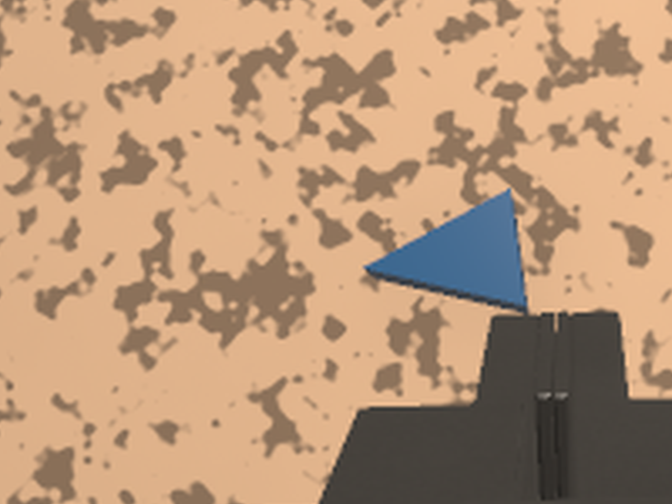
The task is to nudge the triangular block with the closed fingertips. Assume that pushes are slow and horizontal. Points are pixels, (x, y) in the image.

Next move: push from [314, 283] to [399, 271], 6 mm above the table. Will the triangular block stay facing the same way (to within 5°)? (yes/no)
yes
